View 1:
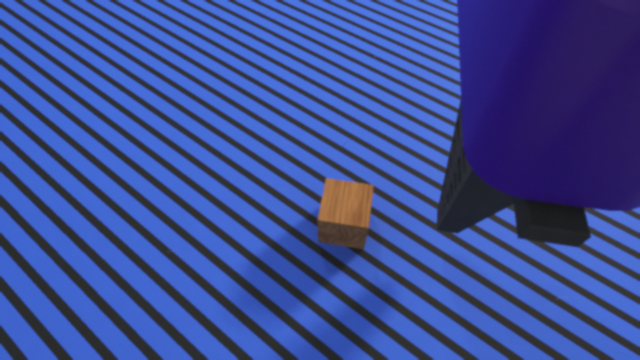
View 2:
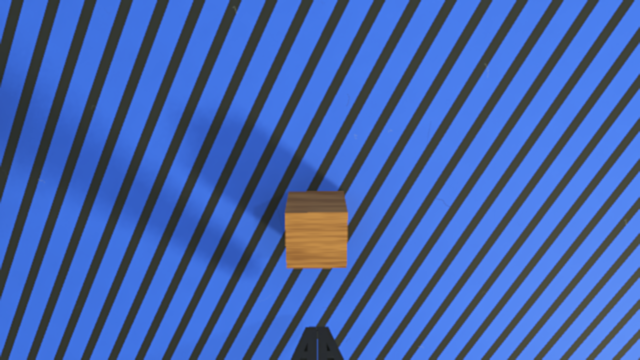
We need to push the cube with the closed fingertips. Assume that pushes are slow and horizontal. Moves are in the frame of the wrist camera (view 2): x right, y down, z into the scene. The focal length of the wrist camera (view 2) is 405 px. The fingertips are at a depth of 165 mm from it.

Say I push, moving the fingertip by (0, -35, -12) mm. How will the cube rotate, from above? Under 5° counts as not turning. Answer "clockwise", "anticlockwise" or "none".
none

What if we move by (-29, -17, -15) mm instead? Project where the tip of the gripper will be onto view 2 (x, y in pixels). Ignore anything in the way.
(238, 306)

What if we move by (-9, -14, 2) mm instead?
(294, 300)
